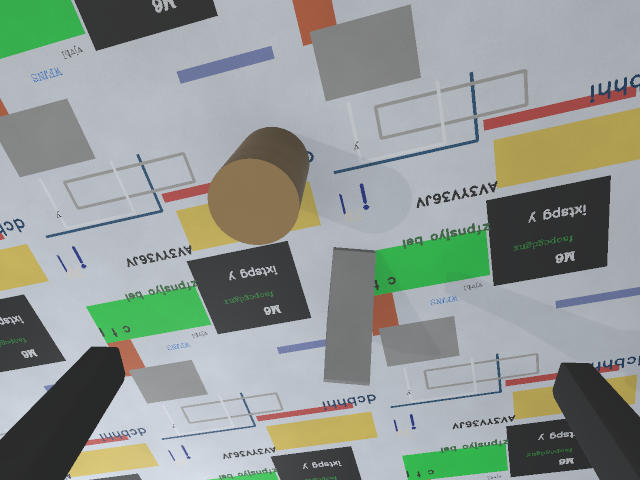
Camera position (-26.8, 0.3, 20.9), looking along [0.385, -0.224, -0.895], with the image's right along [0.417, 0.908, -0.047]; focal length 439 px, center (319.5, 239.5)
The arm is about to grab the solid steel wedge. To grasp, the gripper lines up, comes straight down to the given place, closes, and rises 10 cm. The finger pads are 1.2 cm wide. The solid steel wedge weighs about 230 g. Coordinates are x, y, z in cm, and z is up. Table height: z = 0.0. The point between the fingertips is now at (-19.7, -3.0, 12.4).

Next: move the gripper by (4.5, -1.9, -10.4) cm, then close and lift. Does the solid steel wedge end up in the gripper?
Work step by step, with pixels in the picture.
Open fingertips: (233, 295) and (447, 301)
Their height above the table: 2.0 cm
Way in: clear.
The fingers overlap it by 0.7 cm from their tips.
Width at the pads: 2.2 cm
Once gripped, the pads press on it head-on.
Weight: about 230 g
Center of mass: (349, 316), 1.1 cm horizontally from the middle of where it's gripped
The pads can hold that.
Answer: Yes.

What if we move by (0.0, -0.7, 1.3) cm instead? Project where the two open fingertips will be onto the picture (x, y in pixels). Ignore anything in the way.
(71, 409) and (547, 428)

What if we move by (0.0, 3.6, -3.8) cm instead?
(266, 245) and (620, 254)

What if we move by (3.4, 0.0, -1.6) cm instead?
(206, 401) and (556, 415)

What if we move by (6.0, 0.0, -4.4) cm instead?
(259, 391) and (539, 401)

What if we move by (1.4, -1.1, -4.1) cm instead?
(172, 318) and (481, 328)

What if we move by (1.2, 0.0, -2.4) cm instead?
(177, 335) and (530, 347)
